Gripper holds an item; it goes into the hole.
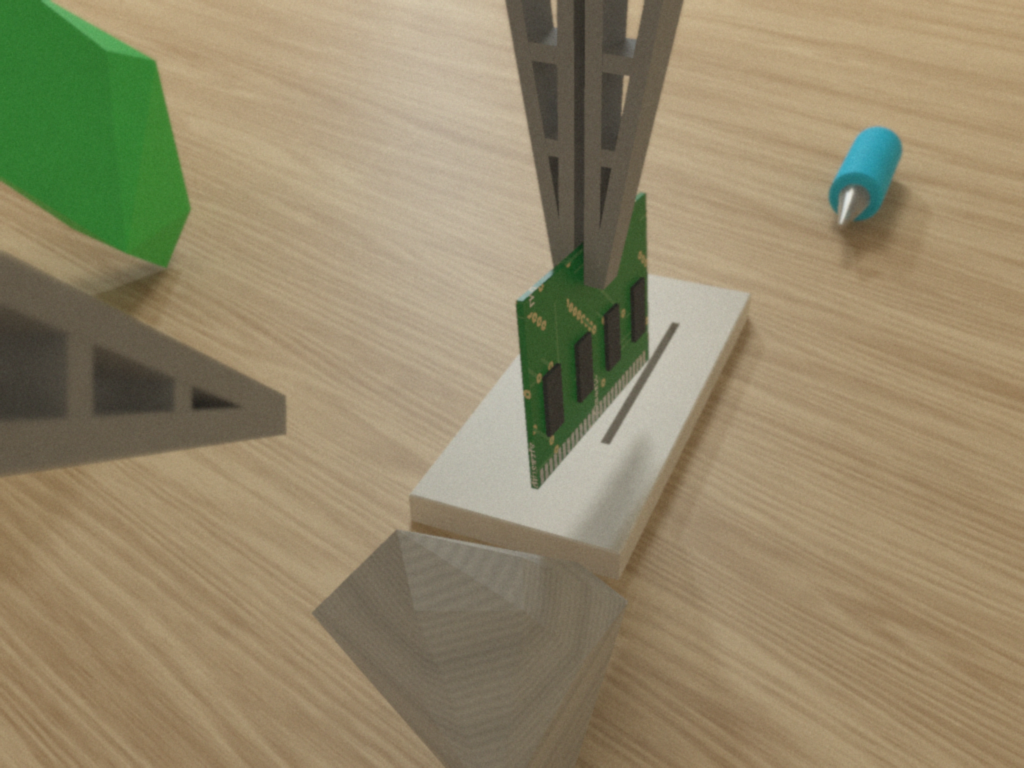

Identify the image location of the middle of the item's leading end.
(595, 418)

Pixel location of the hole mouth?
(643, 378)

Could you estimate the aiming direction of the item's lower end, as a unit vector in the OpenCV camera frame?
[0.08, 0.86, 0.51]

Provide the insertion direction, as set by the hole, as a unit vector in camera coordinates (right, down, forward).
[0.02, 0.82, 0.57]

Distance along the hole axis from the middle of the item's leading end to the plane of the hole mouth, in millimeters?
12.0 mm

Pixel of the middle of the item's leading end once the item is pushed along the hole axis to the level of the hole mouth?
(593, 461)

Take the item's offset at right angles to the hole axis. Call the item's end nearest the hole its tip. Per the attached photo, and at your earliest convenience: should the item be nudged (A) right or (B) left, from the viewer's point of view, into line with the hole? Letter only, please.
A

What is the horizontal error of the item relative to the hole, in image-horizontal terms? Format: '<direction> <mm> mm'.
left 10.8 mm

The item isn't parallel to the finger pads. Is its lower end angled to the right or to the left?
right

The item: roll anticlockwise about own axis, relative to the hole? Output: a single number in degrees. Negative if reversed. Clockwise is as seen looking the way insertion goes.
-5

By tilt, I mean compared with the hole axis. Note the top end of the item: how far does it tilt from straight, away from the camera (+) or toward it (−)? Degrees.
4°

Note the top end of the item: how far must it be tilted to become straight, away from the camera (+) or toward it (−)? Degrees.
-4°

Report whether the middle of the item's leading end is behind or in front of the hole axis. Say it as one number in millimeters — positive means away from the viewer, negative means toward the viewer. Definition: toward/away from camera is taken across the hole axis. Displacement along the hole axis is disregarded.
-34.3

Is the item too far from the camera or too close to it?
Too close to the camera, by 34.3 mm.

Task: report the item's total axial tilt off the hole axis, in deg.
5 degrees

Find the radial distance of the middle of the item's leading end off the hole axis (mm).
36.0 mm
